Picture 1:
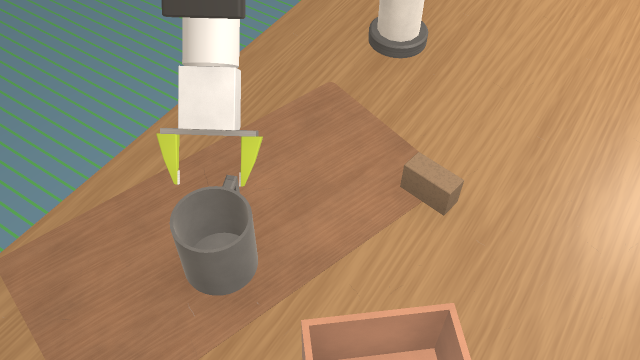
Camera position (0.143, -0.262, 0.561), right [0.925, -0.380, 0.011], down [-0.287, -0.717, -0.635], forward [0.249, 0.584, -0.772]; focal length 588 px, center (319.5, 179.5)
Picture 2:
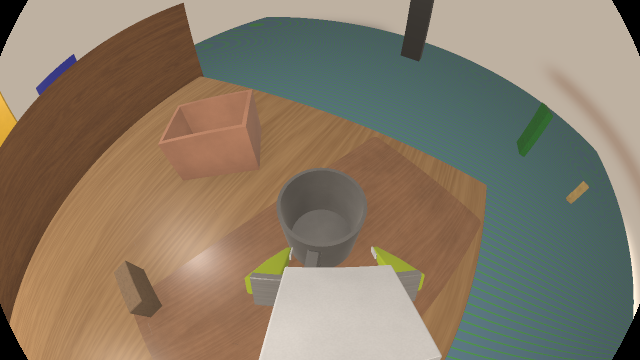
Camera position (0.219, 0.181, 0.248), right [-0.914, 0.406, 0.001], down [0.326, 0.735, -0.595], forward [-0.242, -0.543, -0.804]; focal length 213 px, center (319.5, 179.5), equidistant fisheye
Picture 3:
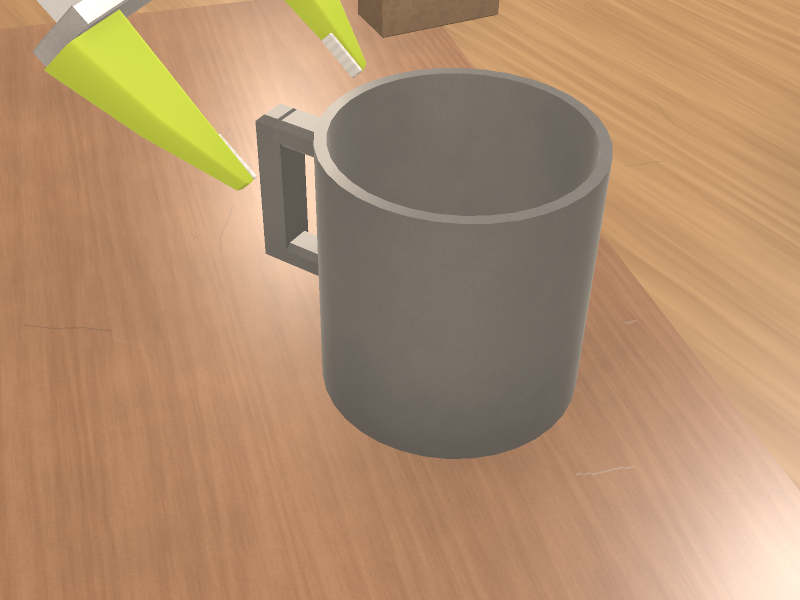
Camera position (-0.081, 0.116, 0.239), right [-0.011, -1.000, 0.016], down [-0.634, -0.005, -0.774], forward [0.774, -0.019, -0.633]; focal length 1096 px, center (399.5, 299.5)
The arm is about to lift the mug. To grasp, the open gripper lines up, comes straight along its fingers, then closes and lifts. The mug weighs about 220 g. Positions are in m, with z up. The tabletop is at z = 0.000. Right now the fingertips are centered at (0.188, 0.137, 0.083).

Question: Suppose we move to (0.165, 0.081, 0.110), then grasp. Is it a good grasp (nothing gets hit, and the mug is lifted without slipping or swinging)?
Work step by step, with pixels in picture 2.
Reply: Open fingertips: (292, 169) and (366, 169)
Their height above the table: 0.110 m
Way in: clear.
Between the pads: nothing. They close 0.035 m short of it.
Answer: No.
